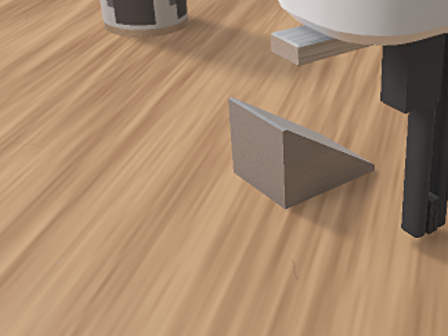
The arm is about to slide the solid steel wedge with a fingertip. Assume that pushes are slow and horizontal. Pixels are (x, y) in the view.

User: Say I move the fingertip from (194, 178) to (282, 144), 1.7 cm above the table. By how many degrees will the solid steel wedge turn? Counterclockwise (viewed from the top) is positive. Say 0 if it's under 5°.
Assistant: 0
